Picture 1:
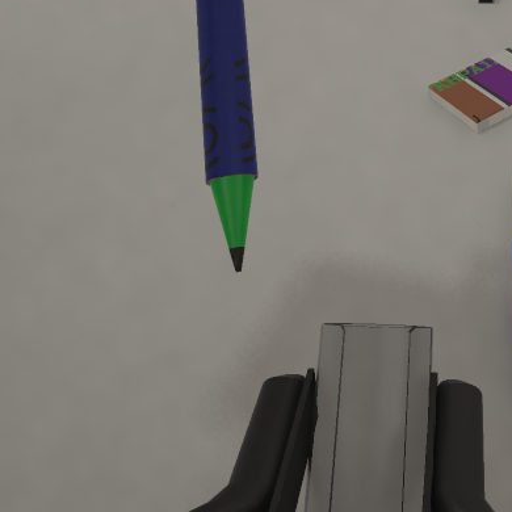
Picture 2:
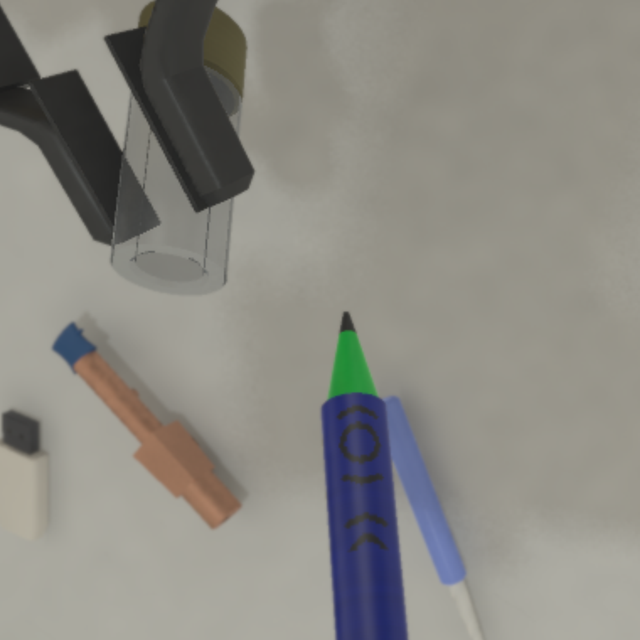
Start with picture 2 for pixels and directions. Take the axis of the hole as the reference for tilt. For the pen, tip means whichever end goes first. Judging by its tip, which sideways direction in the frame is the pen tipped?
Left
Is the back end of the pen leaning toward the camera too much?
Yes
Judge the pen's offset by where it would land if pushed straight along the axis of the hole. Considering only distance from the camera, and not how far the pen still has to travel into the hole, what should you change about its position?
Move it farther from the camera
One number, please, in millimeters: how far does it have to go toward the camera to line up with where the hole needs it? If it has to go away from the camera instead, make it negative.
-12.4 mm
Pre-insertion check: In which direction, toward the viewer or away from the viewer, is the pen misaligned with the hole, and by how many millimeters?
Toward the viewer, 12.4 mm
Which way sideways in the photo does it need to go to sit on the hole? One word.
left
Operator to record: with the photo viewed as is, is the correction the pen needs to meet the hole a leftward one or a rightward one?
Leftward
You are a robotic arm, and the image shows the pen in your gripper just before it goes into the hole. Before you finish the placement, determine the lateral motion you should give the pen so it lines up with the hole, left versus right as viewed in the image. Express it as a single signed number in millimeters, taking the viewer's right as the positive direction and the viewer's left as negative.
-27.3 mm
